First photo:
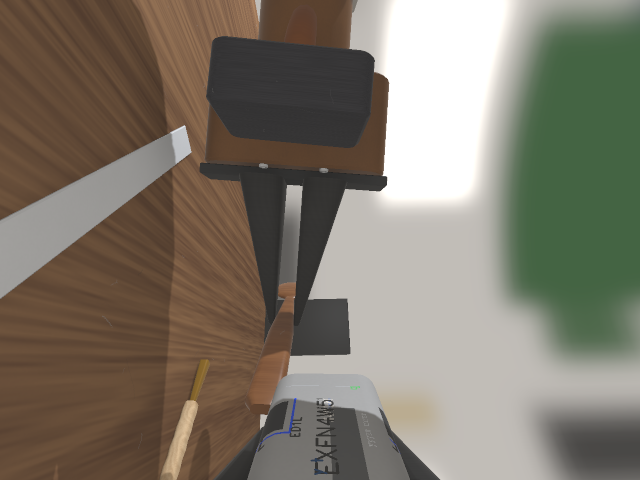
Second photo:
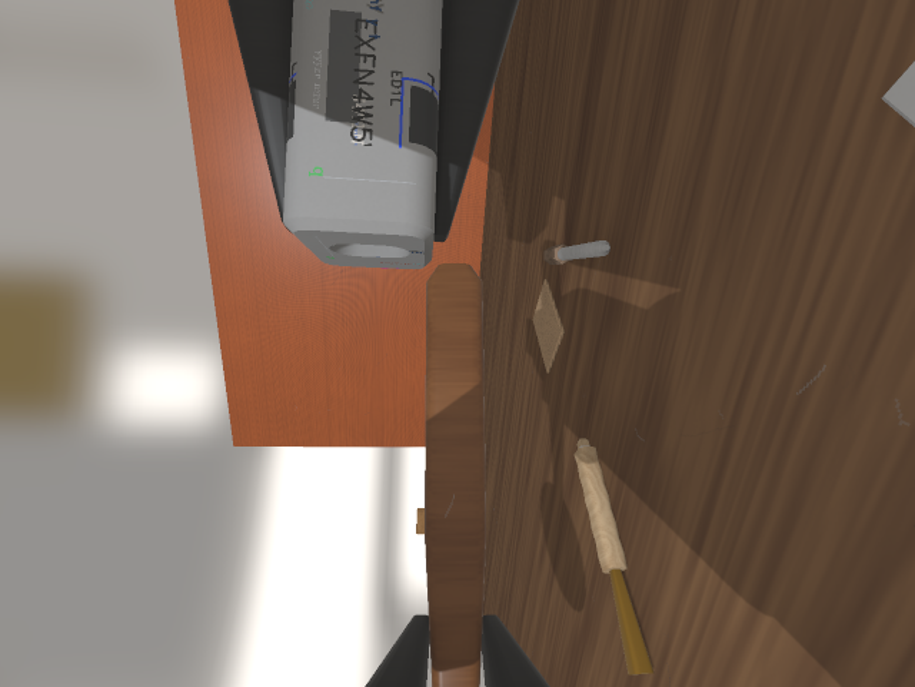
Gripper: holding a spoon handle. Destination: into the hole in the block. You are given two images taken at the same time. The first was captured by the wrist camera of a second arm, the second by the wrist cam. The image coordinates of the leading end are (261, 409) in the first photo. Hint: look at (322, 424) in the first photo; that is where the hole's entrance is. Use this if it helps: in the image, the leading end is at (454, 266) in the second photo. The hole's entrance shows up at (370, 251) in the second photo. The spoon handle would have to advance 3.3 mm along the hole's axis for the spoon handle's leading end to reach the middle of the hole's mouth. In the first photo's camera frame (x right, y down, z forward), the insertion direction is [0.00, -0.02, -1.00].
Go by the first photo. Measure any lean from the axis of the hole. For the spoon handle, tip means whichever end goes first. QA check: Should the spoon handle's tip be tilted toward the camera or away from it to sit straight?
The tip should be tilted 7° toward the camera.
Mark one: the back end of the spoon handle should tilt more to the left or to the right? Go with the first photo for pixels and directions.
right
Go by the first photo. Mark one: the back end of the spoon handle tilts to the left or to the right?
left
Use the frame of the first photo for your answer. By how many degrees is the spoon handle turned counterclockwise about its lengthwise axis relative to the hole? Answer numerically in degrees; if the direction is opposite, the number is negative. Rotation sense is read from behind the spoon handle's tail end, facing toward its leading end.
4
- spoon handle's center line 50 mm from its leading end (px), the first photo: (279, 341)
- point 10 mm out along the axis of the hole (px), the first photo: (322, 407)
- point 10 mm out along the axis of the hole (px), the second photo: (368, 292)
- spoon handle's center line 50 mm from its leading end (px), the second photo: (455, 486)
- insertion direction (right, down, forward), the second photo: [0.03, -1.00, 0.04]
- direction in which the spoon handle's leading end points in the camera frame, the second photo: [0.00, -0.99, 0.17]
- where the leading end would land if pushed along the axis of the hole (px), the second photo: (454, 252)
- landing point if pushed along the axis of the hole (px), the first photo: (259, 415)
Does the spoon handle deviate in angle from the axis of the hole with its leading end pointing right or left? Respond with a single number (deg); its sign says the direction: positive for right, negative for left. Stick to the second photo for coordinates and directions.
-1
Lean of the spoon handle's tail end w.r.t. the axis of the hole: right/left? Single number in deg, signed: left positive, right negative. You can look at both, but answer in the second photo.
-1
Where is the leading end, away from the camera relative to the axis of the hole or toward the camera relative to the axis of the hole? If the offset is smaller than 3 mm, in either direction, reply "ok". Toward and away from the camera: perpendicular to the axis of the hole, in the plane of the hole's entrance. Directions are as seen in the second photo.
toward
